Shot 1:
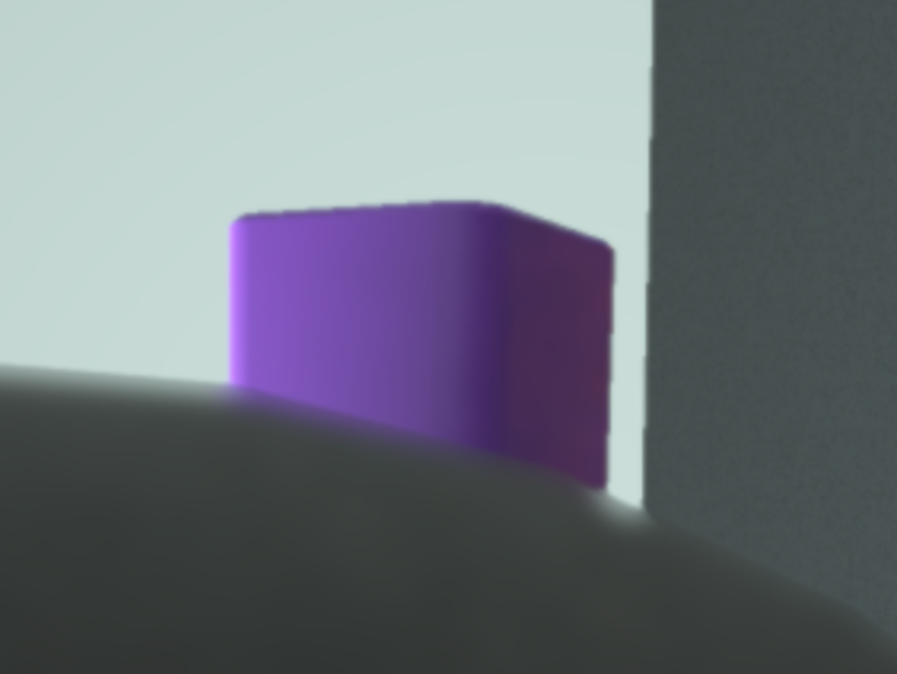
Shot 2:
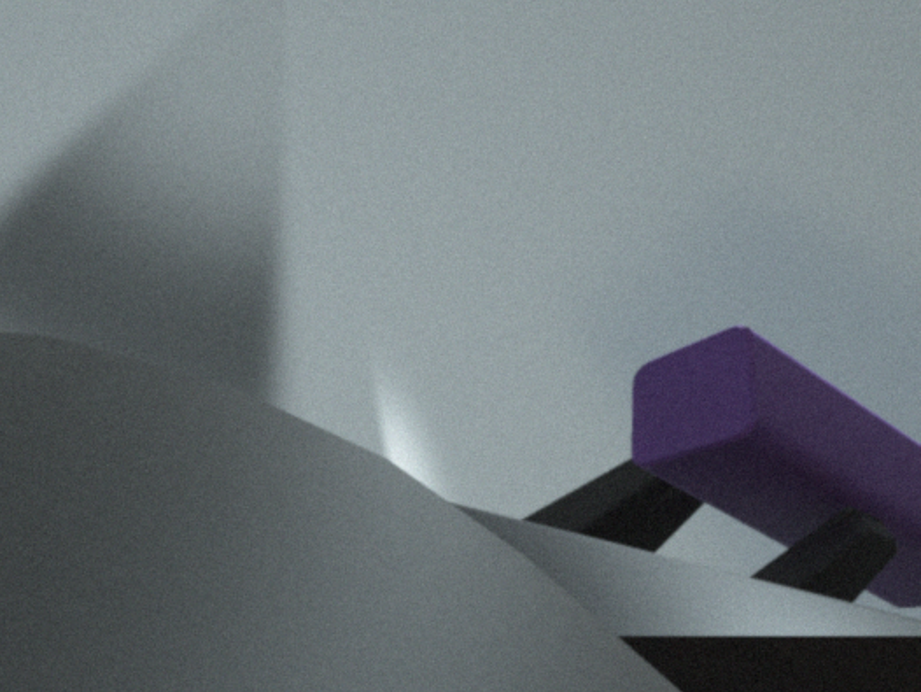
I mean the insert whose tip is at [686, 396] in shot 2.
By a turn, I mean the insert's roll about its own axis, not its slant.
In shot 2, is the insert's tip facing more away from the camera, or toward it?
Toward

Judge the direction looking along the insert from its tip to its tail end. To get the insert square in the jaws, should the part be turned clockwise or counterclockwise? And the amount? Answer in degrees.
27° counterclockwise
